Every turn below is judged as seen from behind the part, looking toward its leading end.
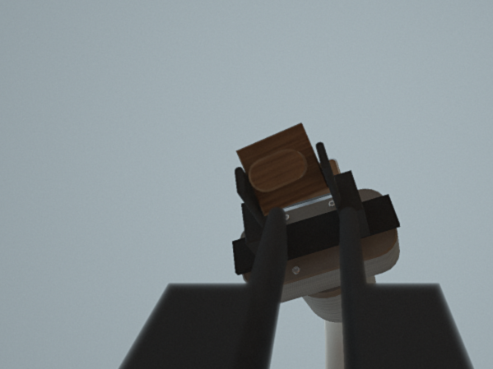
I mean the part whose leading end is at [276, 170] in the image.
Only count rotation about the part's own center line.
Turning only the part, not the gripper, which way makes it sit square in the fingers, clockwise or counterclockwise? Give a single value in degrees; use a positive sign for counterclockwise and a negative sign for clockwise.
6
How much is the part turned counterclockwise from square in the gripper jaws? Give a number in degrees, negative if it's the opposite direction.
-6
